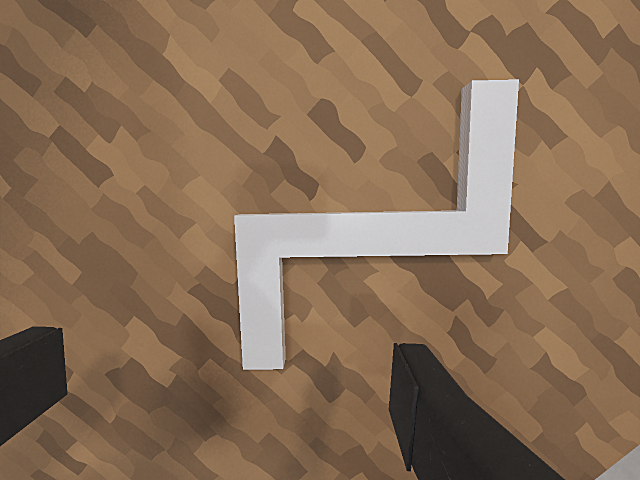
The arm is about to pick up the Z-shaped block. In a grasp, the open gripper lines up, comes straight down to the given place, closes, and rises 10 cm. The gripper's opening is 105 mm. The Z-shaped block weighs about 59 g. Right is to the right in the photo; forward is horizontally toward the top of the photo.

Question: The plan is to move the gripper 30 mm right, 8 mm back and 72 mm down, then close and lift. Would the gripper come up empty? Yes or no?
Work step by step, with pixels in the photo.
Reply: Open fingertips: (228, 306) and (419, 315)
Their height above the table: 5 mm
Way in: clear.
The fingers overlap it by 6 mm from their tips.
Width at the pads: 26 mm
Once gripped, the pads press on it head-on.
Weight: about 59 g
Center of mass: (369, 233), 71 mm horizontally from the middle of where it's gripped
The pads can hold that.
Answer: No

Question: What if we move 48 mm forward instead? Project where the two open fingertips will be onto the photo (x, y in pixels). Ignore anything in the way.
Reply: (47, 213) and (395, 228)

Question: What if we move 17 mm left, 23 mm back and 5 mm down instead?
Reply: (37, 415) and (337, 430)
